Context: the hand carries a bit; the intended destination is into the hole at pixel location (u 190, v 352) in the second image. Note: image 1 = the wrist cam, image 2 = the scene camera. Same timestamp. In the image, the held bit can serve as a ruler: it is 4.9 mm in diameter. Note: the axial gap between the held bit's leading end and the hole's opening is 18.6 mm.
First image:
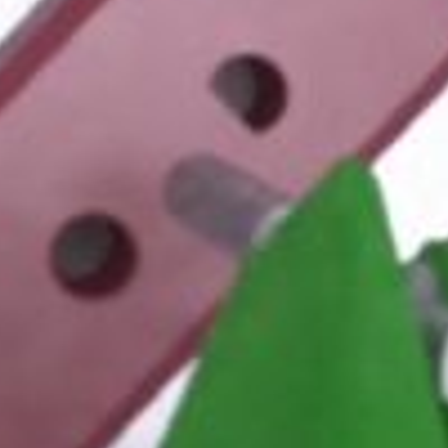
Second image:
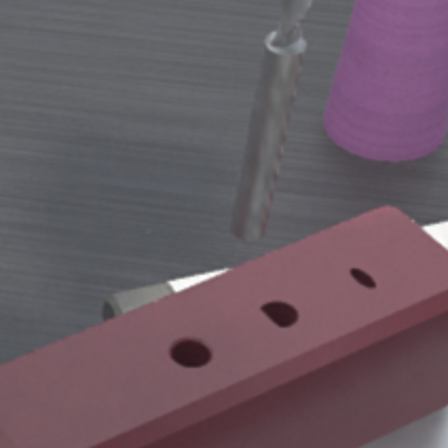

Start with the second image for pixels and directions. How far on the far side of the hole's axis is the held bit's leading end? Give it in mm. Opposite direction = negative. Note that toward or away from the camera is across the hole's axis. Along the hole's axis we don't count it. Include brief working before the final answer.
Leading end at (246, 230), hole at (190, 352)
Gap along the axis ≈ 18.6 mm
Pushed straight in, it lands at (233, 332)
Its miss has a component of 24.4 px away from the camera
Scale that way ≈ 4.82 px/mm
Offset = 24.4 / 4.82 = 5.1 mm
Answer: 5.1
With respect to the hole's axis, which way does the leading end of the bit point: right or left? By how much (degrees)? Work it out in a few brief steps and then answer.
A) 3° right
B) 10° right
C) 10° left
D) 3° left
Leading end at (246, 230)
30 mm back along its center line: (284, 47)
If it were straight, that would be at (272, 39)
The difference has a component of 12.8 px right
At about 8.4 px/mm, that's 12.8 / 8.4 = 1.5 mm
Its rear end leans asin(1.5 / 30) = 3° that way, so its leading end points left
Answer: D
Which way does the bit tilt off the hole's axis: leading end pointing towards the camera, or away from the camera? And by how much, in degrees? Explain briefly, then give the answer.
If it were straight, the bit would be seen about 51° from end-on
It's seen about 48° from end-on
Its rear end leans 51 - 48 = 3° towards the camera, so its leading end points away from the camera
Answer: 3° away
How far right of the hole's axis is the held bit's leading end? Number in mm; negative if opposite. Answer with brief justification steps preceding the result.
Leading end at (246, 230), hole at (190, 352)
Gap along the axis ≈ 18.6 mm
Pushed straight in, it lands at (233, 332)
Its miss has a component of 39.6 px right
Scale that way ≈ 7.16 px/mm
Offset = 39.6 / 7.16 = 5.5 mm
Answer: 5.5
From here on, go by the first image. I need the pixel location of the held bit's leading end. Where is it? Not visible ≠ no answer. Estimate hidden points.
(199, 191)
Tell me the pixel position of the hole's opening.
(94, 257)
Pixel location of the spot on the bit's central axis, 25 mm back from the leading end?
(276, 236)
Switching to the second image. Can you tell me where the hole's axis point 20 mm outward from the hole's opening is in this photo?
(203, 242)
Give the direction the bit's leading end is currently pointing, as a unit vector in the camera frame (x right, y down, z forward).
[-0.01, 0.66, 0.76]
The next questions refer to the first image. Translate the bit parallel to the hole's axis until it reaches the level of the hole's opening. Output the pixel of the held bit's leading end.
(167, 174)
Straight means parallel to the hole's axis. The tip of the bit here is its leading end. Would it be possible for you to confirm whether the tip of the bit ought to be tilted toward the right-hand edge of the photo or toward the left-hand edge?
It ought to be tilted toward the right-hand edge.
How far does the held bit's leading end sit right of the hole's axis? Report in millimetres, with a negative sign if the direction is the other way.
5.0
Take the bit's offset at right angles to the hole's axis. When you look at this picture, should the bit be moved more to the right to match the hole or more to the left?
left
